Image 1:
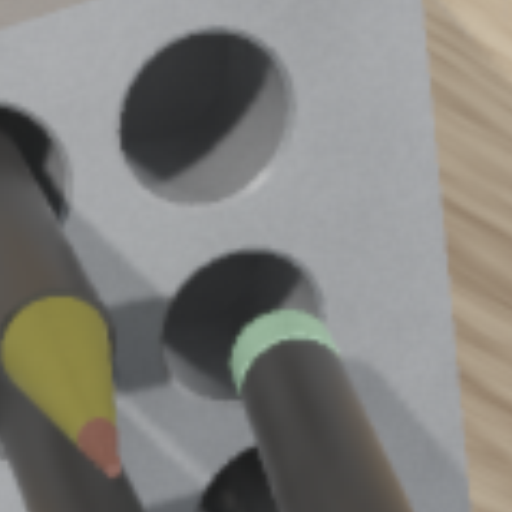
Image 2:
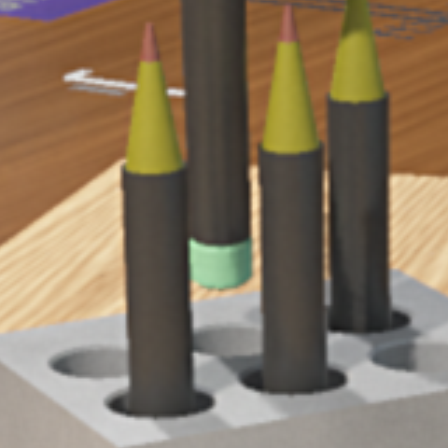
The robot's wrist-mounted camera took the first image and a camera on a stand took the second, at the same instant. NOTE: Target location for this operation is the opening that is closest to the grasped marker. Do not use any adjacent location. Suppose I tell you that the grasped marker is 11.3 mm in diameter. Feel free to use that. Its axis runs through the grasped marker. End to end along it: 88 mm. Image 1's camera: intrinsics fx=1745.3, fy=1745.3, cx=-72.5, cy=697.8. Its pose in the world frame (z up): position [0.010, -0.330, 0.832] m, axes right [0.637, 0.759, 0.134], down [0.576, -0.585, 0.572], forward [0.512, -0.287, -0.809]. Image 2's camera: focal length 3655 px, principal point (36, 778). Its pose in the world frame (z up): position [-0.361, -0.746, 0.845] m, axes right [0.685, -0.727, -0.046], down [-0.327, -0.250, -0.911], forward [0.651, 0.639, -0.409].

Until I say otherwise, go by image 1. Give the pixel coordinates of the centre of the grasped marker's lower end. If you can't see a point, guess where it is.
(280, 355)
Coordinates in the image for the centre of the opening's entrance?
(241, 330)
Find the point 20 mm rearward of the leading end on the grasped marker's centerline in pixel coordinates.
(312, 432)
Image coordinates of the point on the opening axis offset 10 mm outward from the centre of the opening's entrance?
(267, 366)
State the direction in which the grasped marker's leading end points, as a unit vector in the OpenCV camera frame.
[0.01, -0.55, 0.83]
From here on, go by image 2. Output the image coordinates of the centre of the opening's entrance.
(233, 339)
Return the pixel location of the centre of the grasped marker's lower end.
(222, 279)
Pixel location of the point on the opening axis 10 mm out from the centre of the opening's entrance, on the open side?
(232, 284)
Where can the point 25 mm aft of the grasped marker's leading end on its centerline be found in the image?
(217, 147)
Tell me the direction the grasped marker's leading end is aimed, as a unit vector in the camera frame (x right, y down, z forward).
[0.06, 0.84, 0.54]
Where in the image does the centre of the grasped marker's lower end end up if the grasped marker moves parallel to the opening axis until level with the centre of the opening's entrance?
(223, 337)
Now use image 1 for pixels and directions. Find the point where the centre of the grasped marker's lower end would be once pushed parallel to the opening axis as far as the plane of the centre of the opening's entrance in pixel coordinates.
(253, 316)
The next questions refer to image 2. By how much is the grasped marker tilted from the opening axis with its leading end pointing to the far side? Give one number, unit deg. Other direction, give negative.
9
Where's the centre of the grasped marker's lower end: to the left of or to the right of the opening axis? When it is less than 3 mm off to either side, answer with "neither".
neither
